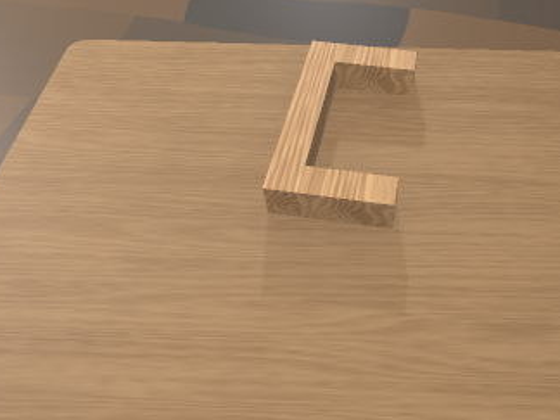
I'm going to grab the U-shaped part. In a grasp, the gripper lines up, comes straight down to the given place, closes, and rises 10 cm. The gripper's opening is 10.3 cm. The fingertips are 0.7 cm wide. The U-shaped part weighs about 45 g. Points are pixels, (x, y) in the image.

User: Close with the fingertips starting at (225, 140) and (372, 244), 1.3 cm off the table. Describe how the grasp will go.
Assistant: It slips out as the fingers close.
